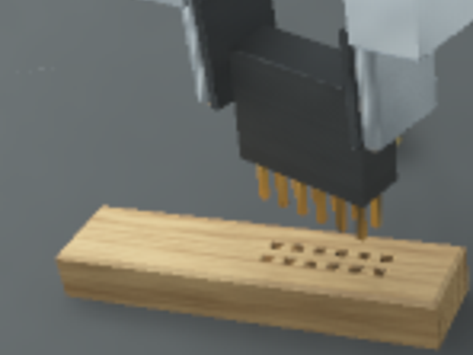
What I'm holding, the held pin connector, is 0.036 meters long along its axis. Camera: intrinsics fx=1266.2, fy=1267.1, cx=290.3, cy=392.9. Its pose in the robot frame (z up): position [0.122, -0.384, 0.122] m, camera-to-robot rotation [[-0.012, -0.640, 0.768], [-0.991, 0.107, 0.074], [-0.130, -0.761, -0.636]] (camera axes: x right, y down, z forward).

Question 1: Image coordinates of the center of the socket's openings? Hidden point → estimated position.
(326, 257)
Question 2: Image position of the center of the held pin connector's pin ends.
(319, 211)
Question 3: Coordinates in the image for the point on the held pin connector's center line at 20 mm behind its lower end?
(314, 128)
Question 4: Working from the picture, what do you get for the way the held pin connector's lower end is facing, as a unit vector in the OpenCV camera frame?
[0.07, 0.71, 0.70]
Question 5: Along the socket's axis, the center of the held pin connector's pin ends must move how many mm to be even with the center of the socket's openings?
10.8 mm
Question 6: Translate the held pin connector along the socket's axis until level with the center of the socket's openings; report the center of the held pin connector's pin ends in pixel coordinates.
(325, 254)
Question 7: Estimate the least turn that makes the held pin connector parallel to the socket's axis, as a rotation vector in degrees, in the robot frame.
[-4, 4, 0]
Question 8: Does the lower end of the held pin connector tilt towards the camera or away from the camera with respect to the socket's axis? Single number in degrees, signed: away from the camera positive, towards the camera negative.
5
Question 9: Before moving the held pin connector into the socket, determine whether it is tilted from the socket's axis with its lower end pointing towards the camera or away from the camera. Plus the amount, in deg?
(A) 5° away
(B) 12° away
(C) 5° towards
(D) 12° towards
A
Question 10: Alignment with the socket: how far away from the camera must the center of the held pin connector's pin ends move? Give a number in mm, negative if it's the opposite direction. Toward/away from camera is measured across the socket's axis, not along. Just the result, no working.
-1.5
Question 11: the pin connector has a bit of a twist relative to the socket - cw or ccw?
cw
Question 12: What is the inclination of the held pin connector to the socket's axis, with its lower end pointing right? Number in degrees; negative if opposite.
-3
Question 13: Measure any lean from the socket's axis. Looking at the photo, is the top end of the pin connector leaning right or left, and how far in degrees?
Right, 3°
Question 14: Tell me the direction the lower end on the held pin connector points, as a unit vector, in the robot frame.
[0.08, 0.06, -0.99]
